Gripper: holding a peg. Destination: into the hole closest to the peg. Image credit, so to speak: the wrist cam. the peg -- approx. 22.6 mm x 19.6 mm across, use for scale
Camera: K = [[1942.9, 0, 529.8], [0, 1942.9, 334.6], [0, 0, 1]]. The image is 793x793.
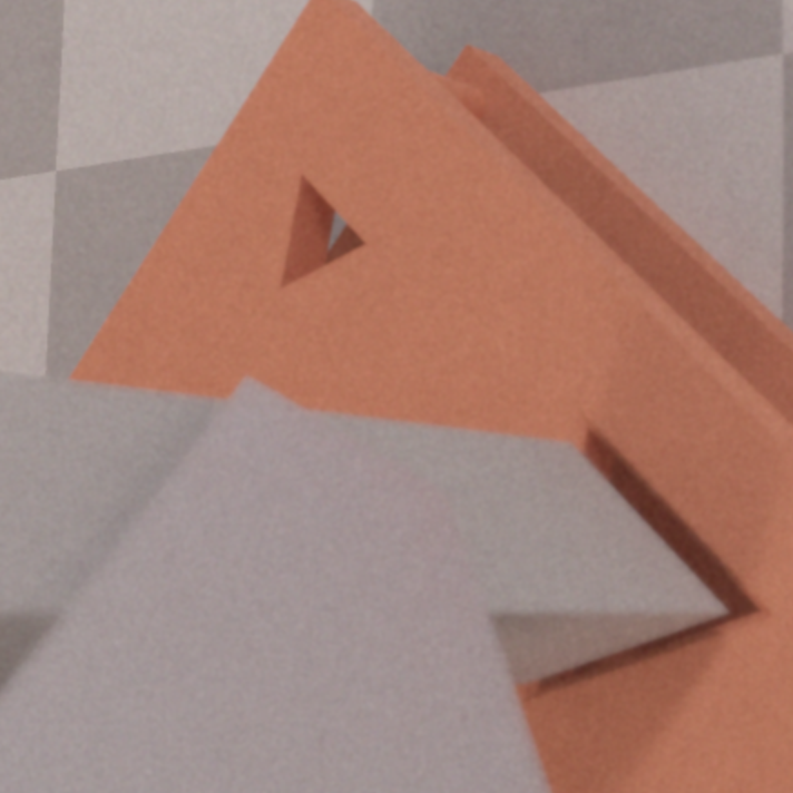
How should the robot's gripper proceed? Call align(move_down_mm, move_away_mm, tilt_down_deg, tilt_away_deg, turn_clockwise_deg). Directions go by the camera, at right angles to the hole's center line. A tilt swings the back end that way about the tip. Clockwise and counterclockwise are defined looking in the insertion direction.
align(-0.5, 0.2, 0, 0, 0)
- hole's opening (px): (620, 574)
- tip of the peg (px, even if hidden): (612, 579)
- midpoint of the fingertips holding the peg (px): (255, 562)
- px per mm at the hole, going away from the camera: 9.2
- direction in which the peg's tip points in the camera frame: [0.58, 0.11, 0.81]
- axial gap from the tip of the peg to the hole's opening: 2 mm
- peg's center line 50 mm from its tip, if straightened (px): (219, 569)
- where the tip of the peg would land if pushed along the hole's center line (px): (622, 579)
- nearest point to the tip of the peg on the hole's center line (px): (610, 573)
